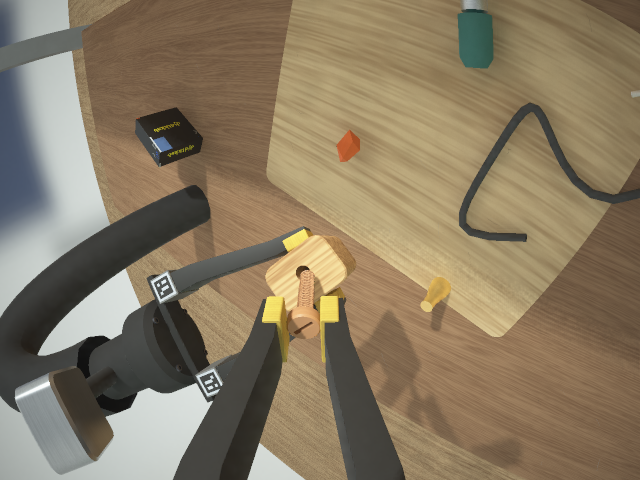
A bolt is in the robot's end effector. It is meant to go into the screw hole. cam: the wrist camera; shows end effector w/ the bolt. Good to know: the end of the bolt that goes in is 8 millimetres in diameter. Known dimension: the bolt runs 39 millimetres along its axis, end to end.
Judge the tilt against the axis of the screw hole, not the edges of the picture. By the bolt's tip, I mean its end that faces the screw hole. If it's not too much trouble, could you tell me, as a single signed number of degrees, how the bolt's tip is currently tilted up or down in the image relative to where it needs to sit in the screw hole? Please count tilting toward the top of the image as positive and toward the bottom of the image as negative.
+29°

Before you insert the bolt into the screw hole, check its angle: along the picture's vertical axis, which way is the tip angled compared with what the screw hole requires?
Up

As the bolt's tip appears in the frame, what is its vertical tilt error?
Tip tilted up

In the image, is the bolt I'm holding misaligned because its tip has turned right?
No

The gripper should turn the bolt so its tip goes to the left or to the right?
So the tip goes to the right.

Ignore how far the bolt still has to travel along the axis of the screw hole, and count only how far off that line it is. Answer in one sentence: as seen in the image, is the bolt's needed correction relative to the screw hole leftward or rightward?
Its needed correction is leftward.

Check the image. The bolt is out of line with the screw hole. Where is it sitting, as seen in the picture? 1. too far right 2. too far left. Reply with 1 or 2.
1

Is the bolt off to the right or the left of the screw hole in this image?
The right

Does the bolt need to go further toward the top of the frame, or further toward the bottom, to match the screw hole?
Further toward the top

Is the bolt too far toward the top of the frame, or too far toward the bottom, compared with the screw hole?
Too far toward the bottom

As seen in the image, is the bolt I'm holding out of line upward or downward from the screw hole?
downward
